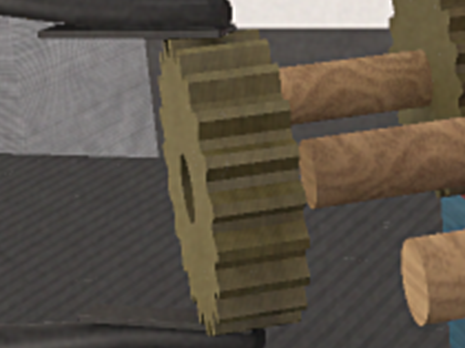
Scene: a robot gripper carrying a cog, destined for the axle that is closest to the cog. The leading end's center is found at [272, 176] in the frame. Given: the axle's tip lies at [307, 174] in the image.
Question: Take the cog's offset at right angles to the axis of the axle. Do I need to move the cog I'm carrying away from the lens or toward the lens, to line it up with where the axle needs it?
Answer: I need to move it toward the lens.
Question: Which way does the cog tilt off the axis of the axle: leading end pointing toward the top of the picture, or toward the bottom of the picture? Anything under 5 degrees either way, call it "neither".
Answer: neither
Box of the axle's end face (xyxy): [299, 140, 316, 208]
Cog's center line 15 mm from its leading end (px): [192, 188]
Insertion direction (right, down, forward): [0.96, -0.16, 0.24]
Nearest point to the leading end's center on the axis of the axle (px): [279, 178]
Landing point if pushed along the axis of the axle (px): [300, 172]
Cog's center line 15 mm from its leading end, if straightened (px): [192, 188]
